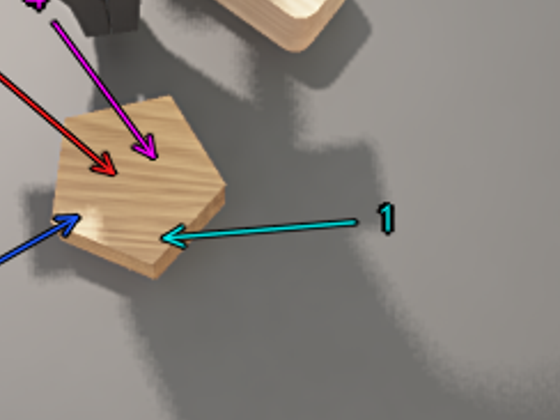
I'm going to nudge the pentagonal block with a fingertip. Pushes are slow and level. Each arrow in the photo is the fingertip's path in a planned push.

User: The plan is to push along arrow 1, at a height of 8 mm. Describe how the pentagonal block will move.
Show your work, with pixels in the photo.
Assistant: The push goes from (354, 222) to (164, 238).
In the photo, it goes mostly left.
The center of mass is at (135, 186).
The push's line passes below the center of mass.
Pushing left, below the center of mass, turns it clockwise.
Answer: It slides, and turns clockwise by about 25° (seen from above).
